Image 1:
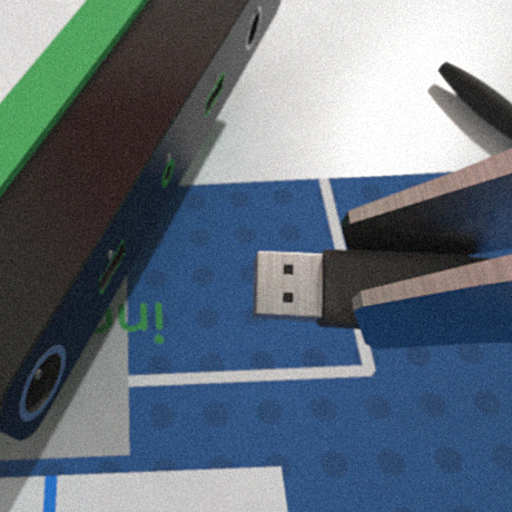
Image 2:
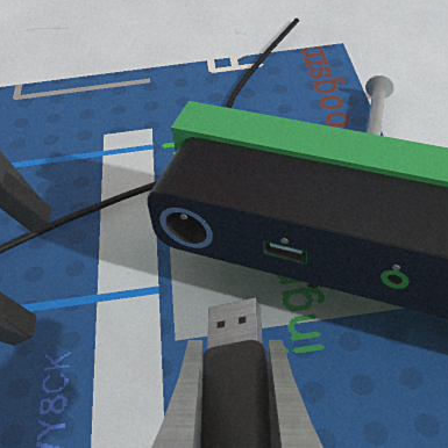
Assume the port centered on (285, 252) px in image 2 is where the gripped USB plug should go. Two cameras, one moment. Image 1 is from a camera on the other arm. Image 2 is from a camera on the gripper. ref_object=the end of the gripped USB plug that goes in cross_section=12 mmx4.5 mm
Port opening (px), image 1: [112, 267]
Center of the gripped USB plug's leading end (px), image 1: [254, 285]
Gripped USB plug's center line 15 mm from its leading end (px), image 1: [336, 289]
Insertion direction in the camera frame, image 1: [-0.90, -0.37, 0.22]
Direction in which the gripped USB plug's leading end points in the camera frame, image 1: [-1.00, -0.05, 0.07]
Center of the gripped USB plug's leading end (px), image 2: [234, 307]
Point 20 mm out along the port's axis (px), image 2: [262, 307]
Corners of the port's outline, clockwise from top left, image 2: [264, 241], [306, 251], [306, 263], [264, 253]
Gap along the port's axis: 33.3 mm
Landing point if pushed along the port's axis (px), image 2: [277, 209]
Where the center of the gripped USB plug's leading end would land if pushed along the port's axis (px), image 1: [99, 226]
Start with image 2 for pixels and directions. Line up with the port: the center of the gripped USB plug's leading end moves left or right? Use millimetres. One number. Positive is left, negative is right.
-6.6
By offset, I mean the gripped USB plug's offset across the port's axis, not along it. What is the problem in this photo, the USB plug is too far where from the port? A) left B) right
A
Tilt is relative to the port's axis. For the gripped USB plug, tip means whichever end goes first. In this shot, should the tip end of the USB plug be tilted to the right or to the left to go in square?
It should be tilted to the right.
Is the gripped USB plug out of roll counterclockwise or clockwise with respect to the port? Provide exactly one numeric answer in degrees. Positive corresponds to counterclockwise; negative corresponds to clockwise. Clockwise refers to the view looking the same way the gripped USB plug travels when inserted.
15.3
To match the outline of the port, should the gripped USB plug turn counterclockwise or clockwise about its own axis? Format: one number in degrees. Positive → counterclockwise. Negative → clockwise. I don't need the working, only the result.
-15.3
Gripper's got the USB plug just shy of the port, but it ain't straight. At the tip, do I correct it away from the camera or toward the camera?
Toward
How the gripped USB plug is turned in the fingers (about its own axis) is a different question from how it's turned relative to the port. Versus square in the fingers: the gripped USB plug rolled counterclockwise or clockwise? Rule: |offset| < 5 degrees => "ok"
Counterclockwise
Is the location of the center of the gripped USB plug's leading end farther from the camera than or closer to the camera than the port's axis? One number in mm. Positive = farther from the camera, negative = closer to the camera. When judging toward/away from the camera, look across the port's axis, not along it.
-16.5
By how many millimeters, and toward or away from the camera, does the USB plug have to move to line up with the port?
16.5 mm away from the camera.
